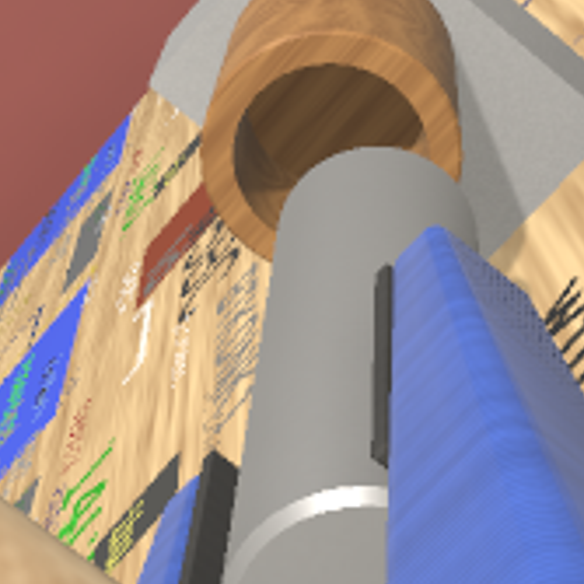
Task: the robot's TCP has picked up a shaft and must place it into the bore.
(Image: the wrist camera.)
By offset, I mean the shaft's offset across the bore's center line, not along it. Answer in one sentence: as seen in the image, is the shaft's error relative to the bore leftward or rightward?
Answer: Its error is rightward.

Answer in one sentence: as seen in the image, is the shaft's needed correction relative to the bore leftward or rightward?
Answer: Its needed correction is leftward.

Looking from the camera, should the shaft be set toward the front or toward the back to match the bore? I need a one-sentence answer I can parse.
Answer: It should be set toward the front.
